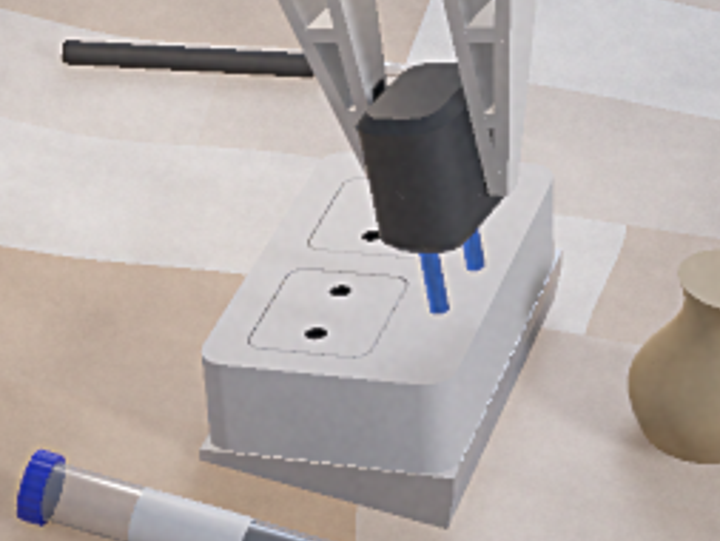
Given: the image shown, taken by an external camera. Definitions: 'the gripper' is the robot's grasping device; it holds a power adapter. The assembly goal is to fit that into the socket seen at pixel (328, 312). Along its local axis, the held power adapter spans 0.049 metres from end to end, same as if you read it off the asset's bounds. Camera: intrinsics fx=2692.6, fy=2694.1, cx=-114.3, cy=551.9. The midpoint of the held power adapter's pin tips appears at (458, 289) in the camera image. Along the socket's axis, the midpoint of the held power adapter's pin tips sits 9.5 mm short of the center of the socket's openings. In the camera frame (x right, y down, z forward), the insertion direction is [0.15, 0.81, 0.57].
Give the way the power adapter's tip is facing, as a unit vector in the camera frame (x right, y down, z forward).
[0.27, 0.82, 0.51]
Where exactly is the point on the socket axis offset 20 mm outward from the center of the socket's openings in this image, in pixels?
(323, 235)
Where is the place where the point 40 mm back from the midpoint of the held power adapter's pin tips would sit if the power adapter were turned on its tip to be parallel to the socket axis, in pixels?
(452, 127)
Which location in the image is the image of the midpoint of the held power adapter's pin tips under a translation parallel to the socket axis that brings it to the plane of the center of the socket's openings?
(459, 326)
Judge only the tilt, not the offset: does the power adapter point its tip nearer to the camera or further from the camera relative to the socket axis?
nearer
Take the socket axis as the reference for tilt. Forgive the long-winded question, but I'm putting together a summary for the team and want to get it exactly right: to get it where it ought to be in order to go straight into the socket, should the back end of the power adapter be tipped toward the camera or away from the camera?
Toward
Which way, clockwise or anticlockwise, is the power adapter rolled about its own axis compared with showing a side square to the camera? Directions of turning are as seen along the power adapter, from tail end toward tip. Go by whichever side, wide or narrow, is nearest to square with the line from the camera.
clockwise
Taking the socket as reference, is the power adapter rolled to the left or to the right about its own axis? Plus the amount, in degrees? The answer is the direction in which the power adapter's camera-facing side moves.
left, 10 deg
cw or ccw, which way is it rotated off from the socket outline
cw
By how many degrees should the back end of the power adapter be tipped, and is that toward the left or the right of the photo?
7°, toward the right.
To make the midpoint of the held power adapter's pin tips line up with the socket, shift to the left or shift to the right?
left
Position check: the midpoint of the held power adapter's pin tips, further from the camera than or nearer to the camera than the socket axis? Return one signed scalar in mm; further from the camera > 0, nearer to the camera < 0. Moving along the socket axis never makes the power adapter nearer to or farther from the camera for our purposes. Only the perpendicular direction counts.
-10.0
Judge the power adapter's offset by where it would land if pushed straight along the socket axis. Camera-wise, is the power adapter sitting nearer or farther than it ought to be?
nearer
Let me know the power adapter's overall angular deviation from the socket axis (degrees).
8 deg
